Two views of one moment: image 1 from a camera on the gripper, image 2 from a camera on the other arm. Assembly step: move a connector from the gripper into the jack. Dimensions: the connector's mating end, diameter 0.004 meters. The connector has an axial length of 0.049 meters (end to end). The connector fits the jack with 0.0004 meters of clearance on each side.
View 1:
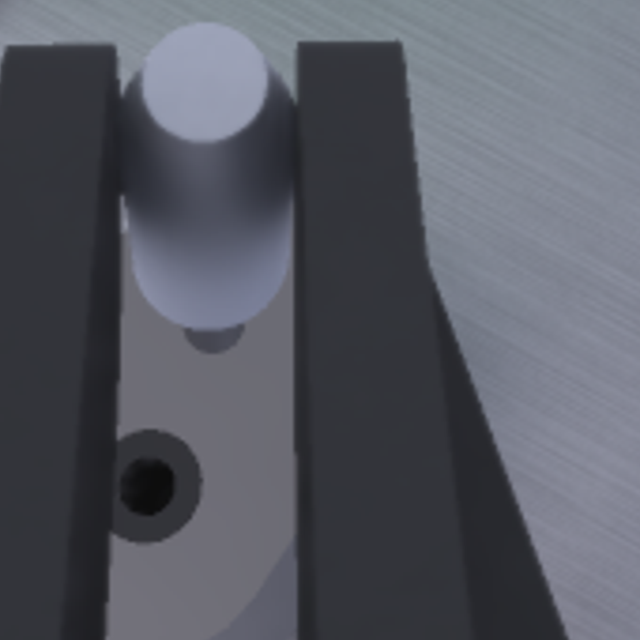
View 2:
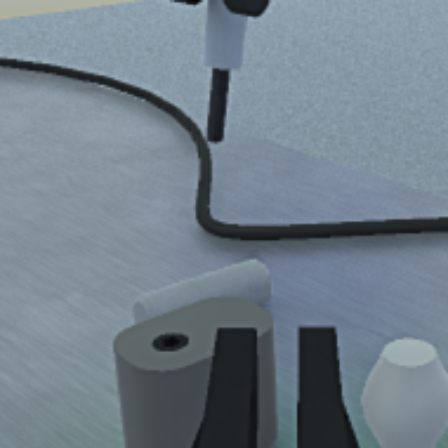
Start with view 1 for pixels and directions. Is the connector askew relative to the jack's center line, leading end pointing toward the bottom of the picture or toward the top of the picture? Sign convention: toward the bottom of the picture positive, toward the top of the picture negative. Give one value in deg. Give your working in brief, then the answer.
Leading end at (213, 324)
30 mm back along its center line: (209, 195)
If it were straight, that would be at (131, 234)
The difference has a component of 40.5 px toward the top of the picture
At about 18.67 px/mm, that's 40.5 / 18.67 = 2.2 mm
Its rear end leans asin(2.2 / 30) = 4° that way, so its leading end points toward the bottom of the picture
=> 4
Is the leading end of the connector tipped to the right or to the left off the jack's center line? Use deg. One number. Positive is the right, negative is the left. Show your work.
Leading end at (213, 324)
30 mm back along its center line: (209, 195)
If it were straight, that would be at (131, 234)
The difference has a component of 74.4 px to the right
At about 18.59 px/mm, that's 74.4 / 18.59 = 4.0 mm
Its rear end leans asin(4.0 / 30) = 8° that way, so its leading end points to the left
=> -8
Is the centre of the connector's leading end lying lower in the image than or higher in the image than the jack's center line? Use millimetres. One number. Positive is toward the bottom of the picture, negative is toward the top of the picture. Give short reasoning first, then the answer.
Leading end at (213, 324), jack at (147, 486)
Gap along the axis ≈ 52.4 mm
Pushed straight in, it lands at (306, 425)
Its miss has a component of 60.3 px toward the top of the picture
Scale that way ≈ 12.53 px/mm
Offset = 60.3 / 12.53 = 4.8 mm
=> -4.8
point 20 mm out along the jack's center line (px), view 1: (102, 459)
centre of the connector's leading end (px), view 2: (214, 141)
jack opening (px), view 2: (170, 342)
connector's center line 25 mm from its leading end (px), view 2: (225, 33)
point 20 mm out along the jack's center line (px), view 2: (164, 270)
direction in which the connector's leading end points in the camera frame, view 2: [-0.16, 0.93, 0.34]
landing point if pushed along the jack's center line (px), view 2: (226, 339)
